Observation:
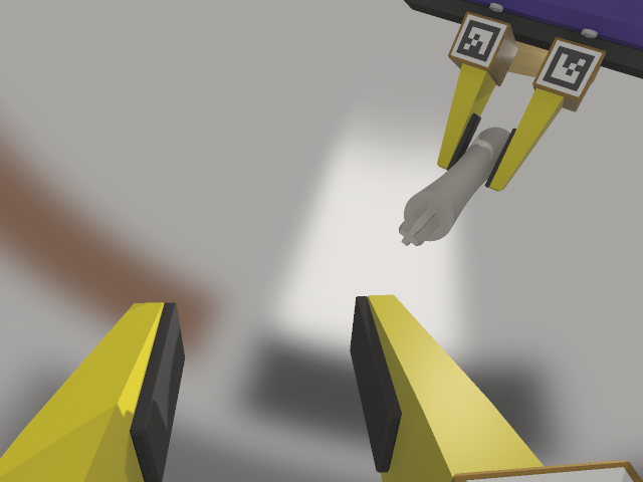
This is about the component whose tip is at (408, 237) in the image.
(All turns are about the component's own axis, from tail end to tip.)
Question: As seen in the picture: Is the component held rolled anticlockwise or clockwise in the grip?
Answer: Clockwise
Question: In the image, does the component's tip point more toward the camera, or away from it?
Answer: Toward
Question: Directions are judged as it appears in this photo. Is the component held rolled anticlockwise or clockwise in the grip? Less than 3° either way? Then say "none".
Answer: Clockwise
